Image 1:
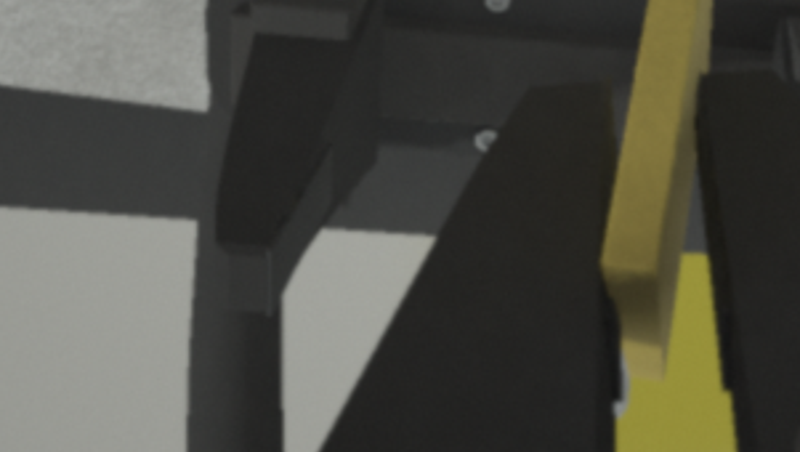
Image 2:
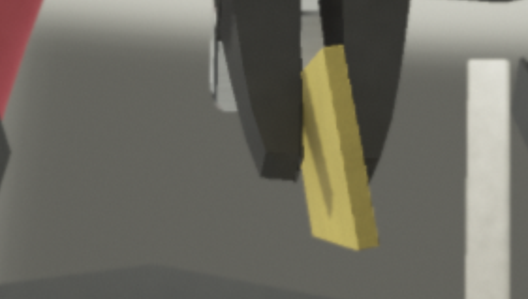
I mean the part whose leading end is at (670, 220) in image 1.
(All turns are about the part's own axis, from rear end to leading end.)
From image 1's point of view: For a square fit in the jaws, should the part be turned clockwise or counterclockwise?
counterclockwise
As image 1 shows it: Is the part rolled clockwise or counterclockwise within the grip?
clockwise
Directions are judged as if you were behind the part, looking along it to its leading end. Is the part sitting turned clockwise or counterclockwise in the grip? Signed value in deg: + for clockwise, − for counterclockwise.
13
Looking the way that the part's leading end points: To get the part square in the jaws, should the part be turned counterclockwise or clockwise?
counterclockwise
